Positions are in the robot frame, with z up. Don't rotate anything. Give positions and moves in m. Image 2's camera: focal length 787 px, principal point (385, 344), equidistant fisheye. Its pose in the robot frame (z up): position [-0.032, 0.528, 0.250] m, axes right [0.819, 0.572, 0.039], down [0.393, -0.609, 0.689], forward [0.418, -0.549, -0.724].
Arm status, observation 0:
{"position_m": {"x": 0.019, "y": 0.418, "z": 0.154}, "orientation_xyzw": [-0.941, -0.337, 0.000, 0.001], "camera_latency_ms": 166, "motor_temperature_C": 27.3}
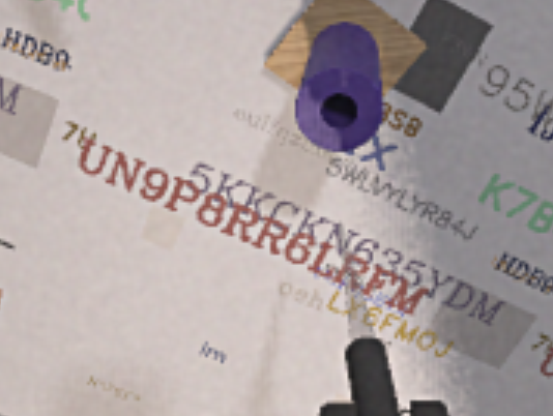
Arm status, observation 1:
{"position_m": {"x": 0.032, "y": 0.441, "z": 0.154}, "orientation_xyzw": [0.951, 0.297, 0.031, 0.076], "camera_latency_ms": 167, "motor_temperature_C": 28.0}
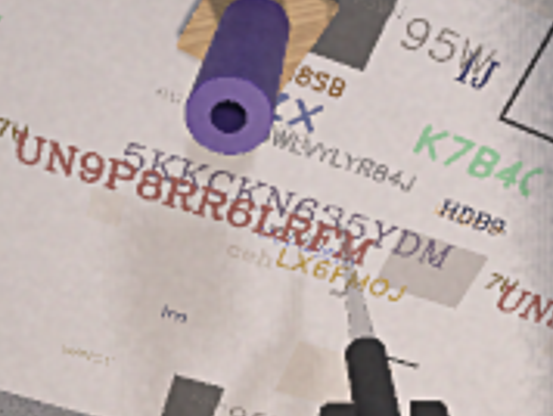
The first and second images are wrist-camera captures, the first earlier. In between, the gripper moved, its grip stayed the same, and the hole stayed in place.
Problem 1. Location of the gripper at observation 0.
{"x": 0.019, "y": 0.418, "z": 0.154}

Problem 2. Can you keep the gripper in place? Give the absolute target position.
{"x": 0.032, "y": 0.441, "z": 0.154}
